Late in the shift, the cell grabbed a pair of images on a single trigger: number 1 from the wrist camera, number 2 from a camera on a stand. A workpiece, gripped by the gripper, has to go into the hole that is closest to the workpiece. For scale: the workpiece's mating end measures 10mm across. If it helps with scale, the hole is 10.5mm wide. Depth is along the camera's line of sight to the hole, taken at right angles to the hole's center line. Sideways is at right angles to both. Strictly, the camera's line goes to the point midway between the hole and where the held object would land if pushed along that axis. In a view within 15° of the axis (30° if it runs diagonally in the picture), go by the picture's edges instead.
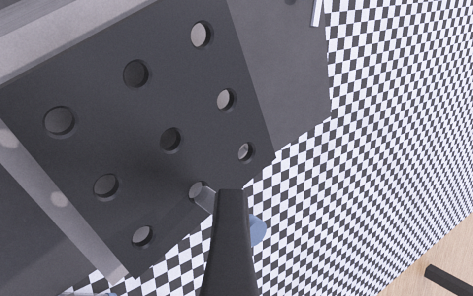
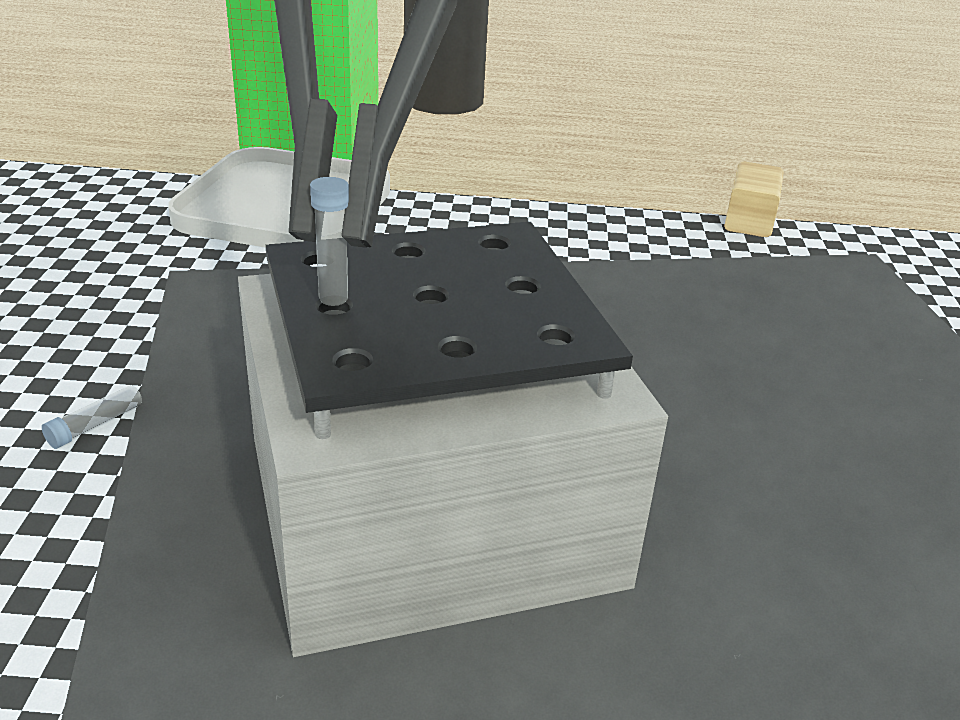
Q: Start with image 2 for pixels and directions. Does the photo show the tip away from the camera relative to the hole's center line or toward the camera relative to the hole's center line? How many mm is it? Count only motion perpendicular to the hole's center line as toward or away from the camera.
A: 0.1 mm away
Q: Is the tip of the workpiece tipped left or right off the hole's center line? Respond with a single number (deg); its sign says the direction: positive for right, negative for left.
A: 0
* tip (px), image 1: (201, 194)
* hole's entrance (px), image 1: (199, 192)
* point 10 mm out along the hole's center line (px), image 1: (210, 200)
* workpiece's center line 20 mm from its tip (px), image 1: (225, 211)
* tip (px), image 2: (333, 299)
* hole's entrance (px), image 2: (334, 304)
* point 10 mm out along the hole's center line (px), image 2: (333, 279)
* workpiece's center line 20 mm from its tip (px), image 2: (331, 246)
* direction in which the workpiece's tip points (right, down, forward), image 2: [-0.06, 0.83, 0.56]
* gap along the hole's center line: 2.2 mm
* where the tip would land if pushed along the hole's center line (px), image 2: (333, 304)
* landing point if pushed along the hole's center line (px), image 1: (198, 192)
